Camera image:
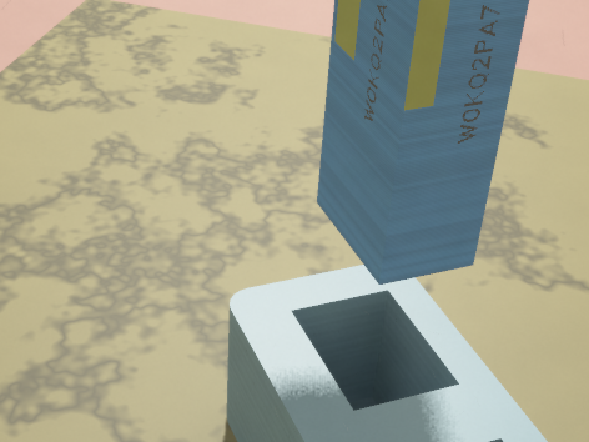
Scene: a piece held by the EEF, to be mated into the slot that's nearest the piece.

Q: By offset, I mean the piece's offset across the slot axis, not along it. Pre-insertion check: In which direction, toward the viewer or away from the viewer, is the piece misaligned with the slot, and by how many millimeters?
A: Toward the viewer, 0.8 mm

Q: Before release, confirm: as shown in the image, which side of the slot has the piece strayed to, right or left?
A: Right

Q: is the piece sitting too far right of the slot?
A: yes
